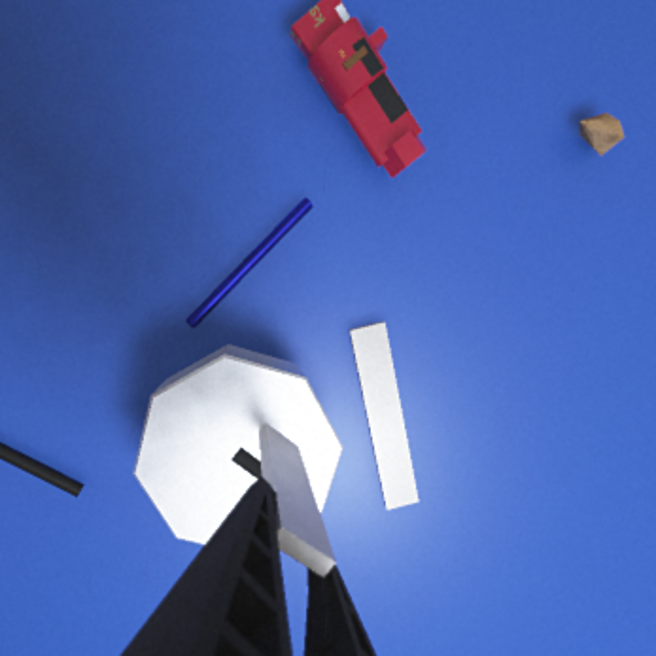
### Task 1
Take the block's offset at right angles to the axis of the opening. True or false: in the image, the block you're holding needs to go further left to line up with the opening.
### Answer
True

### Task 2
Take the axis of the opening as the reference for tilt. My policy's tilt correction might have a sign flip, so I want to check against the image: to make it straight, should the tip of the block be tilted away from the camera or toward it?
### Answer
The tip should be tilted away from the camera.

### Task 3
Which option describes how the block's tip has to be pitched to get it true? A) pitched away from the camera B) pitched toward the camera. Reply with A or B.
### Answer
A

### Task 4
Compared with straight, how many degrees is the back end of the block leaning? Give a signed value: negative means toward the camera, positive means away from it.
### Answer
+3°

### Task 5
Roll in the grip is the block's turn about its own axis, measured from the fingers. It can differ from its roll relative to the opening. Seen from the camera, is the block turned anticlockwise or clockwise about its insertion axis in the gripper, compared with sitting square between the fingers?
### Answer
Anticlockwise

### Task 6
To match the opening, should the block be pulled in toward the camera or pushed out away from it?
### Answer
Pushed out

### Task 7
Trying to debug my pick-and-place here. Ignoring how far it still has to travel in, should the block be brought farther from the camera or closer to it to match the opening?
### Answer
Farther

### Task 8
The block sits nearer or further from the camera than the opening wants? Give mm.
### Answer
Nearer, 10 mm.
